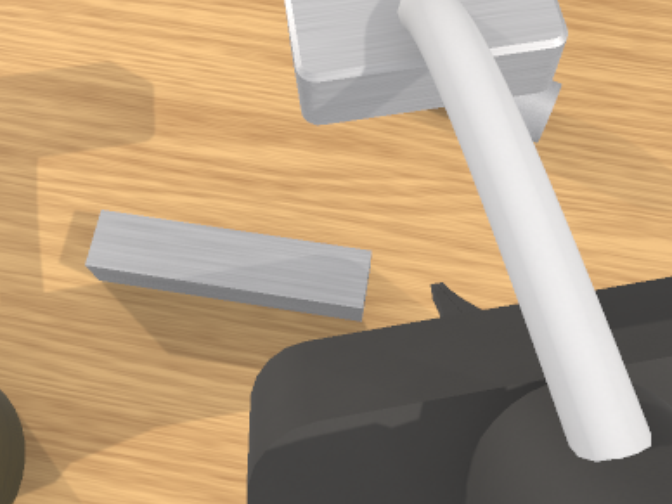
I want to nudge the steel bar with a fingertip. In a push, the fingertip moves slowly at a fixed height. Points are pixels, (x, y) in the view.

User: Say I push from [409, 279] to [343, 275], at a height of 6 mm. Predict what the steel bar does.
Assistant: It slides along with almost no turn.

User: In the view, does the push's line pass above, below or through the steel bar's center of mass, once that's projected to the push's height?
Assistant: Through it

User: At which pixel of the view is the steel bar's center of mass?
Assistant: [232, 265]
